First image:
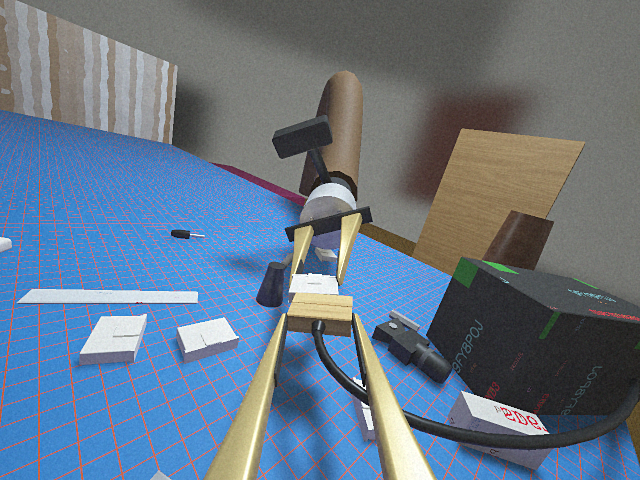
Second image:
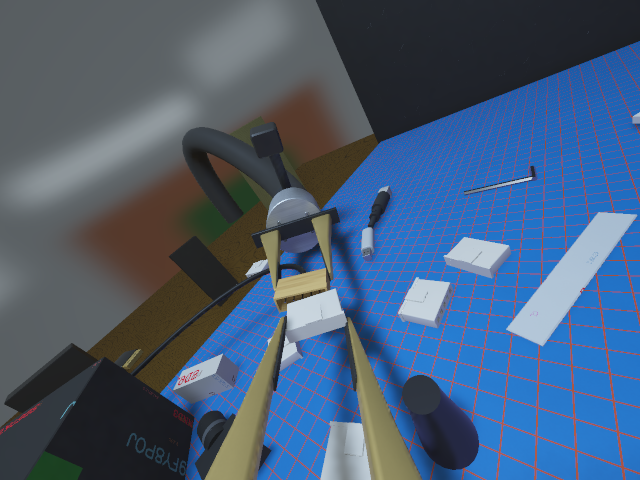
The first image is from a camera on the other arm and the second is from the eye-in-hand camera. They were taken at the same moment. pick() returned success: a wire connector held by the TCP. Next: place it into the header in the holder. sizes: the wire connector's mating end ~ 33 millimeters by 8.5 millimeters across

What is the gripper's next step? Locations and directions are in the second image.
Swing the wire connector's back end 5.6° left, pivoting on its leading end. Shift the wire connector 7.3 mm left and 2.3 mm away from the camera. Then slide it straight in.
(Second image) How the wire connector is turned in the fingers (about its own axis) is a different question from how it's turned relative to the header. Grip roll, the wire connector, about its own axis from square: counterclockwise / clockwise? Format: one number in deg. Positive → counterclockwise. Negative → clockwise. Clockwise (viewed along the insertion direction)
18.5
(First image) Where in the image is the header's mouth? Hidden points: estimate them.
[324, 302]
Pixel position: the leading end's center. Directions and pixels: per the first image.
[313, 298]
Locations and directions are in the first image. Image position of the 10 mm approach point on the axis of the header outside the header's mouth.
[325, 293]
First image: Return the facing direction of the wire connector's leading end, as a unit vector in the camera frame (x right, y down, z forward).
[-0.04, 0.34, -0.94]
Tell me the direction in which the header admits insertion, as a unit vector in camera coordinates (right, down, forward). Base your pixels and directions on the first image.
[-0.14, 0.34, -0.93]
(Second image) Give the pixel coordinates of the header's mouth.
[302, 300]
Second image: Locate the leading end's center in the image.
[313, 301]
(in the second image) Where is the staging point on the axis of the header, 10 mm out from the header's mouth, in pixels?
[301, 310]
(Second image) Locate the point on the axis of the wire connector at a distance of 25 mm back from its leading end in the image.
[316, 328]
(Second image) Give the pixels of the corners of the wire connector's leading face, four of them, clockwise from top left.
[286, 304], [335, 288], [339, 298], [291, 314]
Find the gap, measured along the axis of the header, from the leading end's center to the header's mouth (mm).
3.4 mm
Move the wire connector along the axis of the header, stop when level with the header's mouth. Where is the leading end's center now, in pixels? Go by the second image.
[313, 297]
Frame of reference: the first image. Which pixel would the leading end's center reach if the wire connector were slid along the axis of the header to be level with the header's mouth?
[312, 301]
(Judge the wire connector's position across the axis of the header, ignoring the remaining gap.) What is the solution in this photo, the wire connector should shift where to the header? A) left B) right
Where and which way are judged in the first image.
B
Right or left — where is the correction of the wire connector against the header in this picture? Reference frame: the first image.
Right
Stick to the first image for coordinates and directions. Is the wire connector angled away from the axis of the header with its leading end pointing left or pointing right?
Right
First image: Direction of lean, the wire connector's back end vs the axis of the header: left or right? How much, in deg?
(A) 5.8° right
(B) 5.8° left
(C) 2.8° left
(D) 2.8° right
B
